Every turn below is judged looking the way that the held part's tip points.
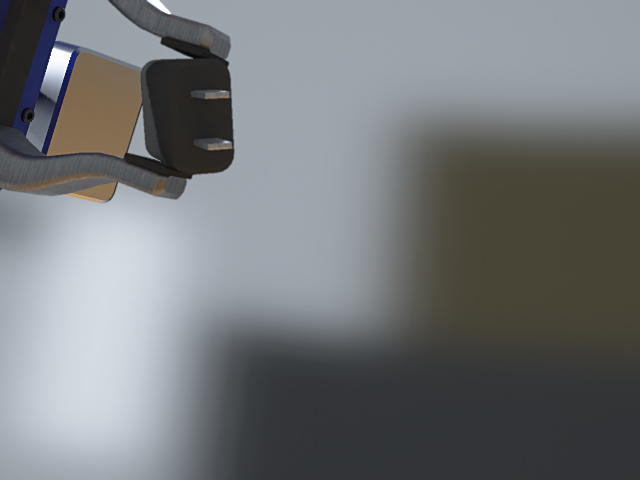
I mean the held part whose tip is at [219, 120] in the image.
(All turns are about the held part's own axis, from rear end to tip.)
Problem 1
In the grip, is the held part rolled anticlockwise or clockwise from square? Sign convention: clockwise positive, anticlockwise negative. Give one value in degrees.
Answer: 21.5
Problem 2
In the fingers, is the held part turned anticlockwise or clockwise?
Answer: Clockwise
